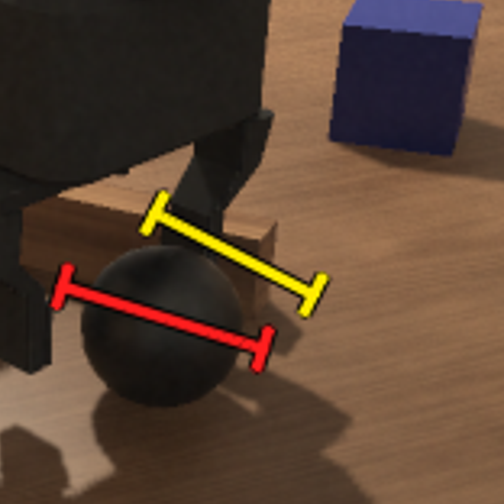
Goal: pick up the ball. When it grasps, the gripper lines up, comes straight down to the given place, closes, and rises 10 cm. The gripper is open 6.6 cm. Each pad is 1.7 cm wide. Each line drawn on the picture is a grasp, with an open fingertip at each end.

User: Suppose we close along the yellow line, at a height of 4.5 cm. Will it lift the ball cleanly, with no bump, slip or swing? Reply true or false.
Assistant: false
